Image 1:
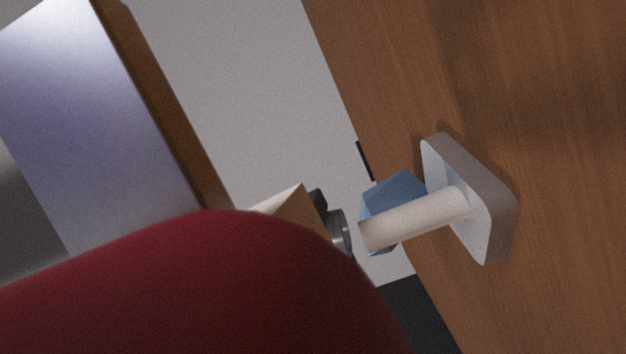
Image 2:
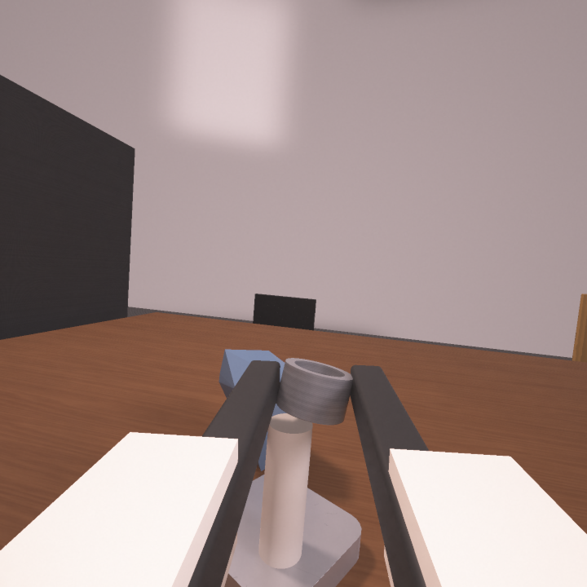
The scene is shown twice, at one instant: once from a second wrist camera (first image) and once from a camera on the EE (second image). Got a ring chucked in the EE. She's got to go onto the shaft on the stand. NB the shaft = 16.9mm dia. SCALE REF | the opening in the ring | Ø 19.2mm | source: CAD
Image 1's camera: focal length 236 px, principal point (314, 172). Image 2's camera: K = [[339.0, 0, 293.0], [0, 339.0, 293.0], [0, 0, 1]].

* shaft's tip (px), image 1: (363, 237)
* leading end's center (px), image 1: (346, 232)
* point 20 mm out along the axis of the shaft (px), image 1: (328, 250)
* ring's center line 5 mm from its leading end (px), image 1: (337, 234)
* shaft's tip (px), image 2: (290, 422)
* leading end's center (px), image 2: (309, 409)
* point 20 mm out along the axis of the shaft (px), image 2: (294, 371)
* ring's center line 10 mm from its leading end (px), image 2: (315, 383)
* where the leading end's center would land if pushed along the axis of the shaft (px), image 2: (307, 428)
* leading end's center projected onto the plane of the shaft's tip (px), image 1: (358, 227)

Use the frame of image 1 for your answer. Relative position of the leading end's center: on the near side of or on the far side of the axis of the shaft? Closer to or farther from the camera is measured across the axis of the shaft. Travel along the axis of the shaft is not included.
near side

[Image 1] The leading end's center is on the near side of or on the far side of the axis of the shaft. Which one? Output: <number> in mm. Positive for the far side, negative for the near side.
-5.0

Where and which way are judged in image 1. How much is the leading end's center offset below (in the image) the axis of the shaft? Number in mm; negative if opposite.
-5.3

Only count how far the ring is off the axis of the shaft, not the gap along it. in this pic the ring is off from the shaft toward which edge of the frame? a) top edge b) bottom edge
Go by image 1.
a

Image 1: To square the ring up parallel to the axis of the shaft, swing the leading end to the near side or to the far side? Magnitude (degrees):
far side, 2°

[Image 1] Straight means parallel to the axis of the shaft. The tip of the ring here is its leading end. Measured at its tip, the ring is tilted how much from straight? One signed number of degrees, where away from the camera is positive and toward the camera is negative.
-2°

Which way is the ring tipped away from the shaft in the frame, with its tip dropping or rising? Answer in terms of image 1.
dropping

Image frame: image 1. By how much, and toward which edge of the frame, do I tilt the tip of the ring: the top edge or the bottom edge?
10° toward the top edge

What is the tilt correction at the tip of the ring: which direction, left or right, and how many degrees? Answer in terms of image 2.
Right, 9°
